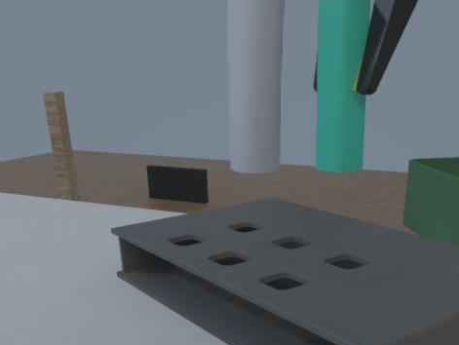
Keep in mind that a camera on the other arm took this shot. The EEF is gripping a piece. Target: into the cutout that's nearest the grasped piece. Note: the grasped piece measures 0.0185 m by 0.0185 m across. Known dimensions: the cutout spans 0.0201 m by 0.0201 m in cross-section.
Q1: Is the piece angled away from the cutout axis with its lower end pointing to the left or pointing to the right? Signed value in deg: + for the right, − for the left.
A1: 1
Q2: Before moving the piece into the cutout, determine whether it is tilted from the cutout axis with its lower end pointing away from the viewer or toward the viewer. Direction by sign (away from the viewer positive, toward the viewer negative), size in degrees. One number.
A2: -1
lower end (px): (339, 168)
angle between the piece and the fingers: 21°
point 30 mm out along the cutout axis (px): (350, 205)
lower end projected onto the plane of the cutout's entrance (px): (334, 260)
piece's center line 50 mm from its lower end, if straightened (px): (344, 58)
